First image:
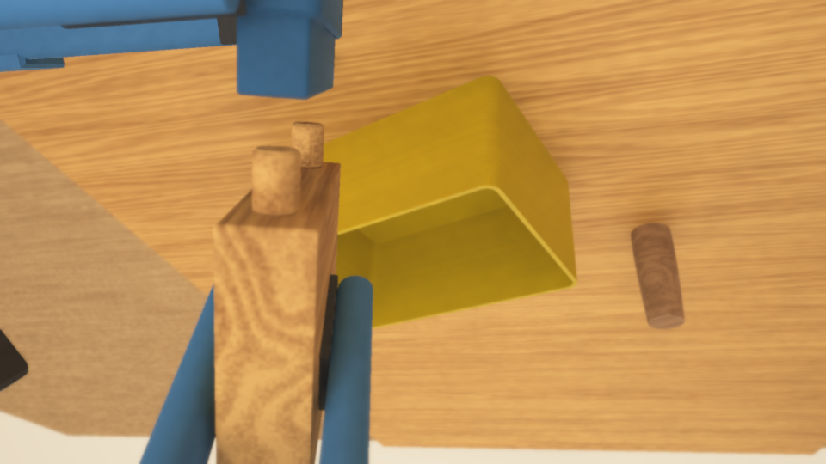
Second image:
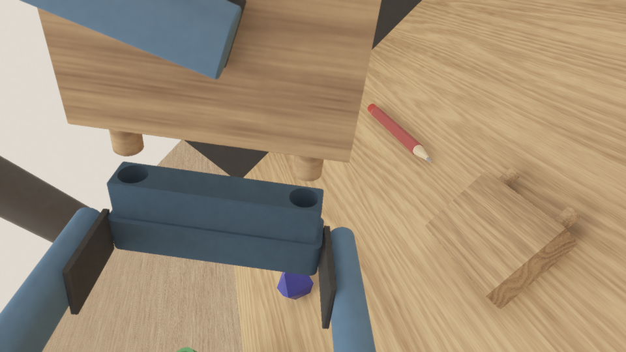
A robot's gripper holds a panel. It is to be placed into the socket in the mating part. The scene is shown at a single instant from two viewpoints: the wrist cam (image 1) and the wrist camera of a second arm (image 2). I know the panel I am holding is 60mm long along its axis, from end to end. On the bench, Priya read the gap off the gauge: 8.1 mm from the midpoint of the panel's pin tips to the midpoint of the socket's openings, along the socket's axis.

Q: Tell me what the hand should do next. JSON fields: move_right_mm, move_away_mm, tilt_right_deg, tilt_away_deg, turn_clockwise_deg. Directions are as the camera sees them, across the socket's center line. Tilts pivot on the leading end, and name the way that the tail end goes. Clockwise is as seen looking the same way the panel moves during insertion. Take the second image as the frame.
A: {"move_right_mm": 0.0, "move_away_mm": 0.0, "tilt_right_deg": 0, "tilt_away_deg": 0, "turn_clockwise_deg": 0}
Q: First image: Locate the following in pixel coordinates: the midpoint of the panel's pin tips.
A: (295, 133)
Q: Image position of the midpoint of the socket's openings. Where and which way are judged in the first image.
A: (296, 90)
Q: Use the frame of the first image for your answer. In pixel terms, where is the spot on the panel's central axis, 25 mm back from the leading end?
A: (292, 255)
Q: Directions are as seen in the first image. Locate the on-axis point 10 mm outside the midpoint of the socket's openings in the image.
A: (295, 143)
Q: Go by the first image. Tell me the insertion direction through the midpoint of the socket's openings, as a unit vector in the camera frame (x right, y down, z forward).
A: [0.08, -0.96, -0.26]
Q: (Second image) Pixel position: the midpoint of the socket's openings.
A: (218, 185)
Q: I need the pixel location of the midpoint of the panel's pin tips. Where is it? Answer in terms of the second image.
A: (217, 161)
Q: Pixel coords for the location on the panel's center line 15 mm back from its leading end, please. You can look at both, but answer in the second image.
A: (216, 110)
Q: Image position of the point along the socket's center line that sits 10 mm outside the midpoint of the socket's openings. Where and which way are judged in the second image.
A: (217, 155)
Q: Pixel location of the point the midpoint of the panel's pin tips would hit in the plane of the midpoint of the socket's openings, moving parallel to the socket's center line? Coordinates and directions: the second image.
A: (218, 185)
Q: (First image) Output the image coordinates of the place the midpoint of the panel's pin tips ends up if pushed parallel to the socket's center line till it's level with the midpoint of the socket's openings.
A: (296, 90)
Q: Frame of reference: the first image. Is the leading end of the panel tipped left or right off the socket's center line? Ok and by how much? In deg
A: 0.0°
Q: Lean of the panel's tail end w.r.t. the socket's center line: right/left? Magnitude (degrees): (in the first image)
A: 0.0°
